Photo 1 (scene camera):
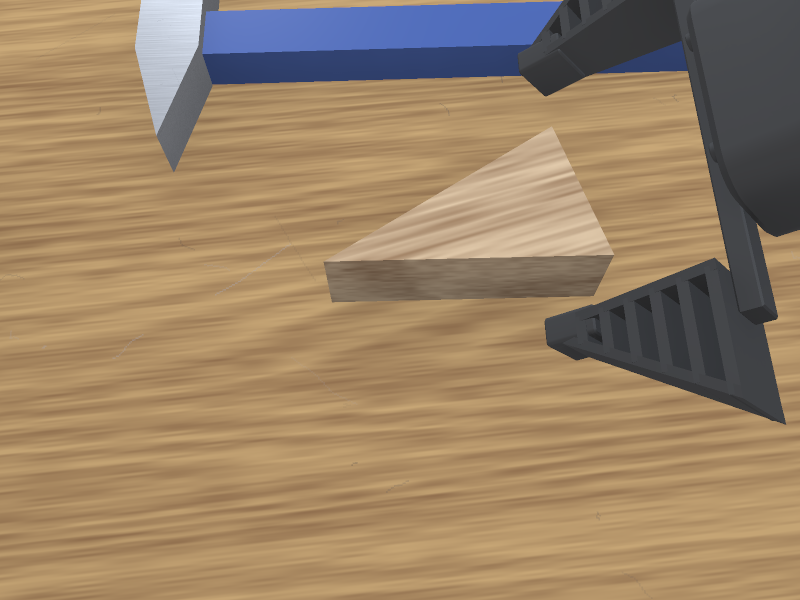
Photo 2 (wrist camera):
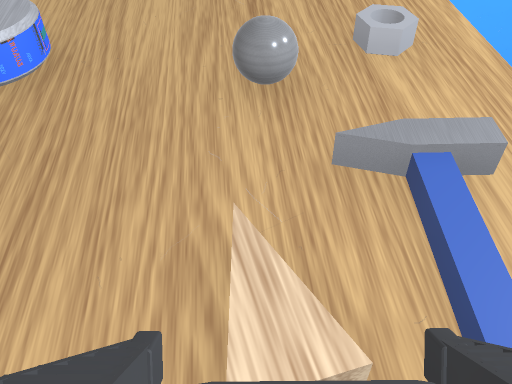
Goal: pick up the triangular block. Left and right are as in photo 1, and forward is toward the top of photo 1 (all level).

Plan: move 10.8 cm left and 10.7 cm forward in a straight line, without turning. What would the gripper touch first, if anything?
The triangular block
